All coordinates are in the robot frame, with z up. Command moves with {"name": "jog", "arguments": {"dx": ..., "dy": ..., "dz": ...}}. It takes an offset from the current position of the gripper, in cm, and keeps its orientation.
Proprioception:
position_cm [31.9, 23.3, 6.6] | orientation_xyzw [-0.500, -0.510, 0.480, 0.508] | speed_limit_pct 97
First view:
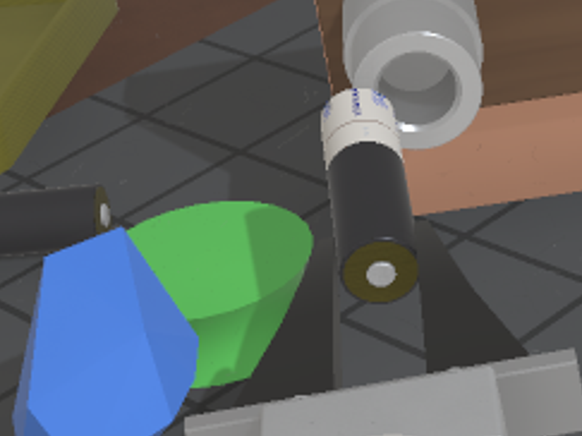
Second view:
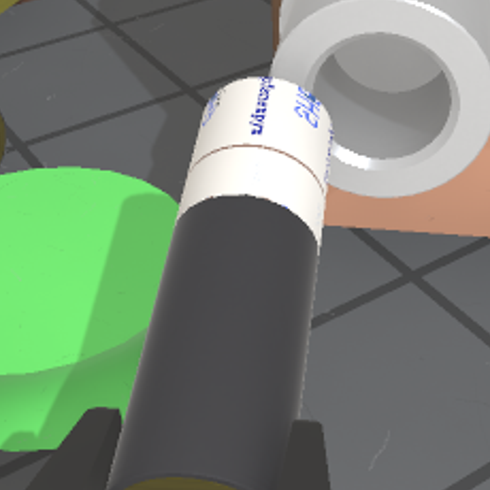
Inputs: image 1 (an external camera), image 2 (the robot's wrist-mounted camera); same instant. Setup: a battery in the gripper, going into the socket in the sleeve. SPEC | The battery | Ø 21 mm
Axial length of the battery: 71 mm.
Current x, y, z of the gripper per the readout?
[31.9, 23.3, 6.6]
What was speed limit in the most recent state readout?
97%
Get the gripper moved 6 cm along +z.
{"name": "jog", "arguments": {"dx": 0.0, "dy": 0.0, "dz": 6.0}}
